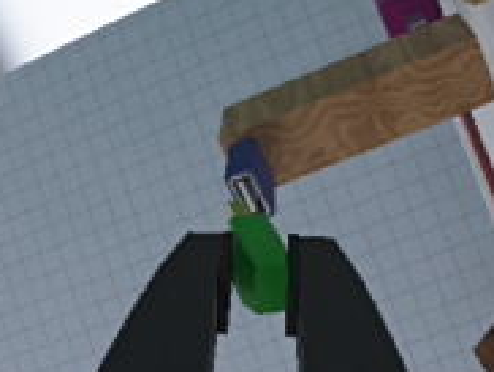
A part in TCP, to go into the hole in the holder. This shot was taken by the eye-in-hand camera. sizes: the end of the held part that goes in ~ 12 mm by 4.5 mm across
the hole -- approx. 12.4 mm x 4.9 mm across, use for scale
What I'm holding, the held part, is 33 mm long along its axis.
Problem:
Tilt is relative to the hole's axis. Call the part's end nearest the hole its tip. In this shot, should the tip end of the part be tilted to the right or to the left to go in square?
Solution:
It should be tilted to the right.
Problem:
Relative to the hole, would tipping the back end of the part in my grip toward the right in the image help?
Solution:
No
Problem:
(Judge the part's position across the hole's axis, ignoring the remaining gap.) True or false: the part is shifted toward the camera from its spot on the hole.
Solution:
False
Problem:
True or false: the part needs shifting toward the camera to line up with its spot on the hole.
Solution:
True
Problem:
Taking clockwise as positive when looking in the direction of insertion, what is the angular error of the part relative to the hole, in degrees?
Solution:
27°
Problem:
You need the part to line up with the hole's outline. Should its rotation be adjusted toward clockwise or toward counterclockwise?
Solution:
It should be adjusted toward counterclockwise.
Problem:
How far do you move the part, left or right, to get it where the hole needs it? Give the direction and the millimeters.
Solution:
3.1 mm right
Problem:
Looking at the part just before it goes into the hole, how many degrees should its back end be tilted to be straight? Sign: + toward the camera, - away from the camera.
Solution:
-2°
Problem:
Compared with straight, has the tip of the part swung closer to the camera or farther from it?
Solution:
farther
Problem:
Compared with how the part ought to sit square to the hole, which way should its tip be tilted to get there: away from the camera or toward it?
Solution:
Toward it
